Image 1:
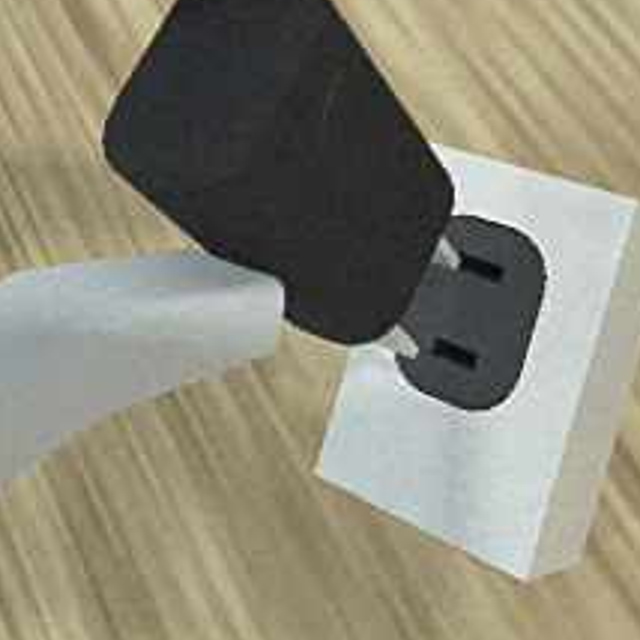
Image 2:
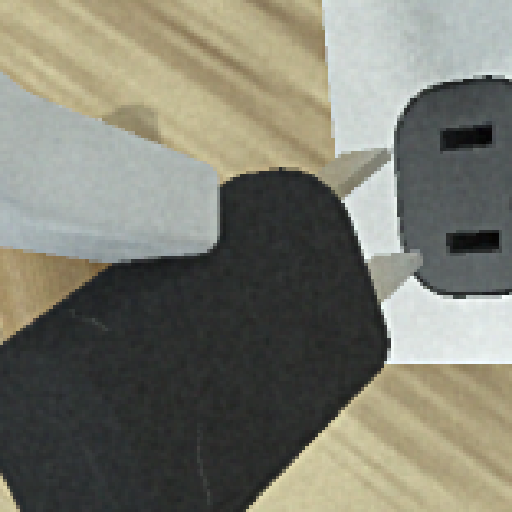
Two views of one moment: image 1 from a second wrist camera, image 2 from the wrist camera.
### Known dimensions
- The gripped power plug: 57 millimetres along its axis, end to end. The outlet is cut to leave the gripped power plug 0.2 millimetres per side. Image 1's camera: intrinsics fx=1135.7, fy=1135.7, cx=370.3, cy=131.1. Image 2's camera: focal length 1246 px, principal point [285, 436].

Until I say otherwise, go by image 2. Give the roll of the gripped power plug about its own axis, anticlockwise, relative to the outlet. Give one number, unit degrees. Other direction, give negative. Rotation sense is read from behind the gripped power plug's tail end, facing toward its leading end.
2

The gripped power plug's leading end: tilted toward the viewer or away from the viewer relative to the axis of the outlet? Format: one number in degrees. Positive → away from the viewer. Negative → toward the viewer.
-2

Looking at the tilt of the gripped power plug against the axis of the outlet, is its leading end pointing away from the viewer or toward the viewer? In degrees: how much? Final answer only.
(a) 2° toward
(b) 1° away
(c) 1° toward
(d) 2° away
a

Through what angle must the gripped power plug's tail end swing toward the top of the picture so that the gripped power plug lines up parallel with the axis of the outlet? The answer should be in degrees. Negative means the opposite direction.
21

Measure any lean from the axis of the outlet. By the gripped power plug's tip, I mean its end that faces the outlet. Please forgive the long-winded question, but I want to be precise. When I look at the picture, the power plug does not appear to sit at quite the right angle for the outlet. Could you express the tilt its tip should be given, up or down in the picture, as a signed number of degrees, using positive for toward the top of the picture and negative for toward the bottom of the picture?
-21°

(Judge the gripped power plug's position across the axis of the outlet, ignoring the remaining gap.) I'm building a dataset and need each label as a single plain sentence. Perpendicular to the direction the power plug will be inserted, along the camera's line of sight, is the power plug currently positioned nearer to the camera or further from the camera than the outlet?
It is positioned further from the camera.

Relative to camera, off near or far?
Far
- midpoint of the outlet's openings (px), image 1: [466, 310]
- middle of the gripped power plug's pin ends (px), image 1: [418, 302]
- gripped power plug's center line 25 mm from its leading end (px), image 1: [341, 215]
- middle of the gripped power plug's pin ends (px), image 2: [384, 207]
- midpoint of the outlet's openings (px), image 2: [469, 190]
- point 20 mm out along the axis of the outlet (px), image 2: [383, 200]
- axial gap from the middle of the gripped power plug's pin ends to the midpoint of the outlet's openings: 17.2 mm
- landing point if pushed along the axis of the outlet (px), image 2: [458, 197]
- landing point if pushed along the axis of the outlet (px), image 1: [478, 309]

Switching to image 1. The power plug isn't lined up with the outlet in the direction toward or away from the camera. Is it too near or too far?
Too near

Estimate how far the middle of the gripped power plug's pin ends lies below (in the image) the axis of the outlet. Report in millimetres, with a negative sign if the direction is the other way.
-0.4

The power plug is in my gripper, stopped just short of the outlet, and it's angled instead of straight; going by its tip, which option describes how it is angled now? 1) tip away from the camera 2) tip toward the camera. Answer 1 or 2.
1

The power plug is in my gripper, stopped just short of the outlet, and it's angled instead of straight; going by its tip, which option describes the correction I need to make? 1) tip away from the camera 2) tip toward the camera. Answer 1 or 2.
2
